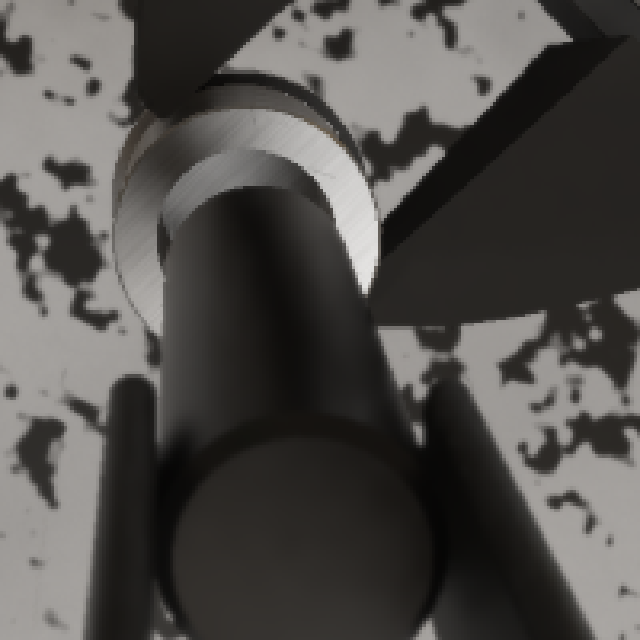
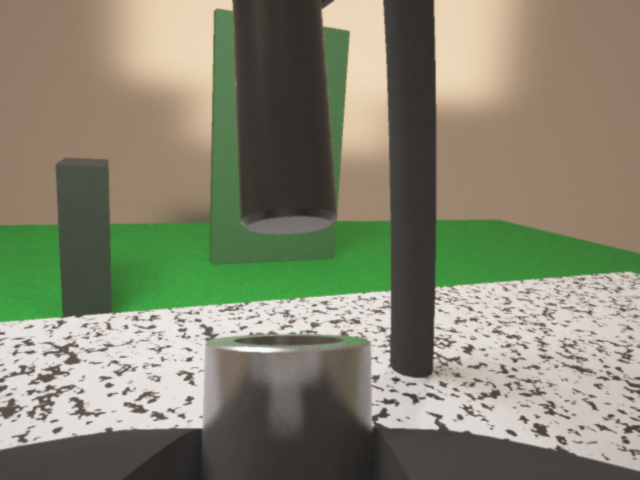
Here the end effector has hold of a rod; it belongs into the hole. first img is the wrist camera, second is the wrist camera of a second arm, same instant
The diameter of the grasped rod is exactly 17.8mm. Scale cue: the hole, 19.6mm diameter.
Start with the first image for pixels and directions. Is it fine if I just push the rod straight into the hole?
No. Swing the rod's tail end 5° toward the top of the picture, pivoting on its leading end. Then slide it straight in.
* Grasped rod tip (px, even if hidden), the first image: x=257, y=272
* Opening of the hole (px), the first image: x=246, y=239
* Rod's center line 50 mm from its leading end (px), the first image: x=289, y=477
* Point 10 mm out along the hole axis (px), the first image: x=249, y=256
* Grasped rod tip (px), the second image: x=289, y=226
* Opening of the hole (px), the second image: x=288, y=339
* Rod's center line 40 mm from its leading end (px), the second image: x=278, y=29
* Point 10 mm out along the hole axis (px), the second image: x=289, y=283
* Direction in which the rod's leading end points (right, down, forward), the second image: [0.07, 0.98, -0.18]
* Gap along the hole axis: 20.5 mm
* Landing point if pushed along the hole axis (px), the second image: x=288, y=340
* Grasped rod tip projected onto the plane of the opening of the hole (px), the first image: x=250, y=236

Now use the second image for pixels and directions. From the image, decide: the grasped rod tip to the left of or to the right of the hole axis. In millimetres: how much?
Left, 0.1 mm
